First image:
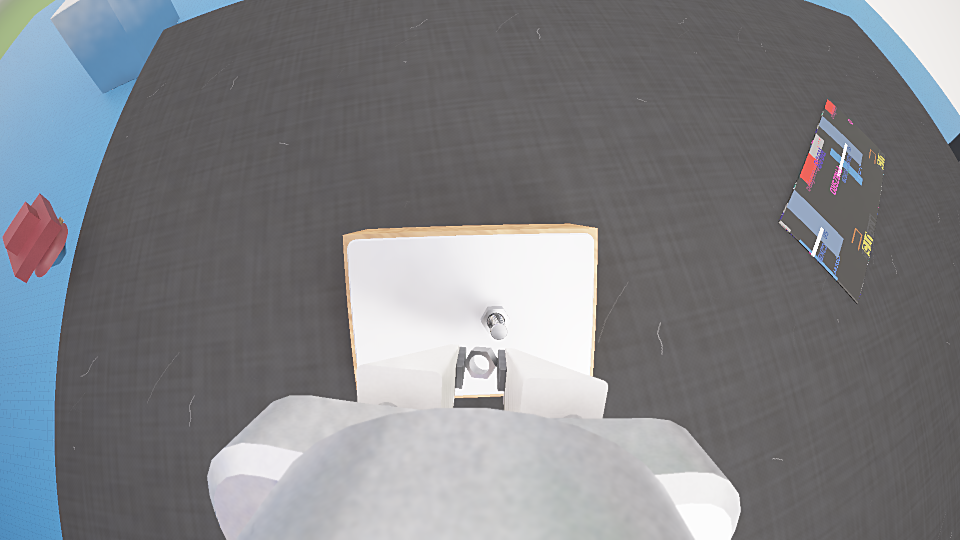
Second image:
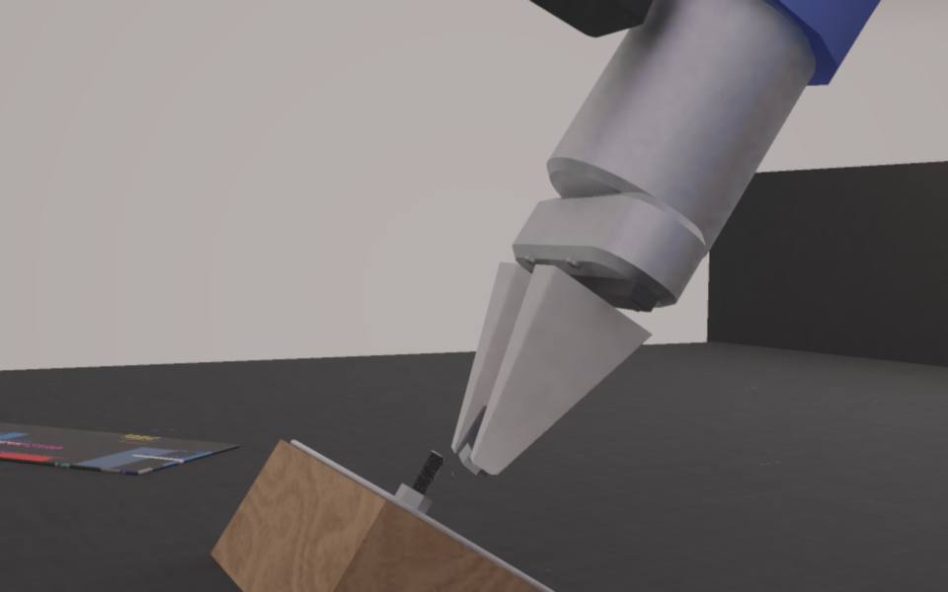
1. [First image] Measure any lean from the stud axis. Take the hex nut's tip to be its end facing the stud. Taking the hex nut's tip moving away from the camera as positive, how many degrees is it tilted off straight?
6°
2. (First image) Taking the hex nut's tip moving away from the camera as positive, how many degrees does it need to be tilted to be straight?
-6°
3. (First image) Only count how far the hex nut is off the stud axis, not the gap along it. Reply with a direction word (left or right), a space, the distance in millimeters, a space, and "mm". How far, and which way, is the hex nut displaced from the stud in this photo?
left 7.1 mm
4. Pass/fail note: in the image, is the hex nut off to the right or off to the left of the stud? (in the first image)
Off to the left
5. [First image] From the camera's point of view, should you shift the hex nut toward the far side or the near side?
The near side
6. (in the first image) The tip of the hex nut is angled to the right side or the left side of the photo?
It is angled to the right side.
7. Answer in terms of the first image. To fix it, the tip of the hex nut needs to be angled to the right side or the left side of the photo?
It needs to be angled to the left side.
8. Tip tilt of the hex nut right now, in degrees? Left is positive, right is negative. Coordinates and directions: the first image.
-20°
